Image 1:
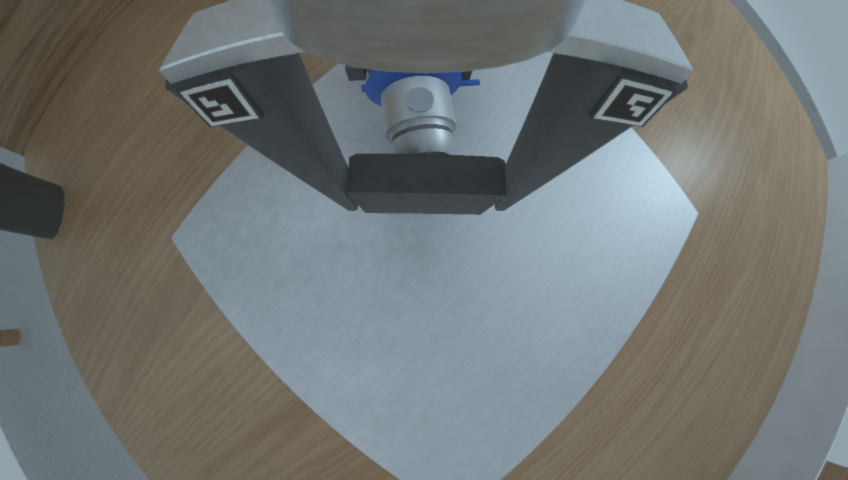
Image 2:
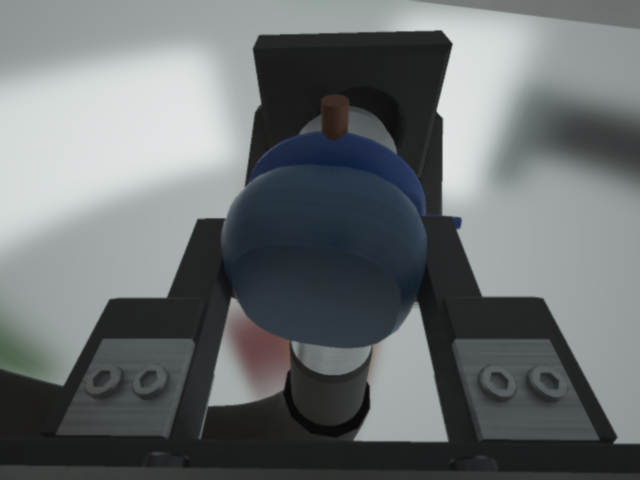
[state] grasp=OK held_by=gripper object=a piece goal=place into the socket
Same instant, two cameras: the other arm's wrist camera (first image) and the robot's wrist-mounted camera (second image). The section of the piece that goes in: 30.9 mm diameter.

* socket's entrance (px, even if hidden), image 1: (433, 168)
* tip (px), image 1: (425, 160)
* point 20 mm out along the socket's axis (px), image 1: (433, 130)
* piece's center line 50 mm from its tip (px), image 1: (412, 76)
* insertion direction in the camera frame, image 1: [-0.01, 1.00, -0.09]
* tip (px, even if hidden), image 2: (348, 138)
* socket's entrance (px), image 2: (358, 133)
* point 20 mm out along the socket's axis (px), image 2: (362, 162)
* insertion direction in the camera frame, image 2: [0.01, -0.73, 0.68]
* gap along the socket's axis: 0.39 cm
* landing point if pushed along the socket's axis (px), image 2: (348, 133)
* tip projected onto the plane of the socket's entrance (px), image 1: (425, 168)

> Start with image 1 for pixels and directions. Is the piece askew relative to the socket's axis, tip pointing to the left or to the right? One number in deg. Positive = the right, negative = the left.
9

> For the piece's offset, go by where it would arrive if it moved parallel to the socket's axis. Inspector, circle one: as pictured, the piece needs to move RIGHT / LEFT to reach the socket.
Right

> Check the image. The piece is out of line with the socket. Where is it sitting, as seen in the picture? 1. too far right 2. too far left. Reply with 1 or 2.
2

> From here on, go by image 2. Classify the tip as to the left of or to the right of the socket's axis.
left
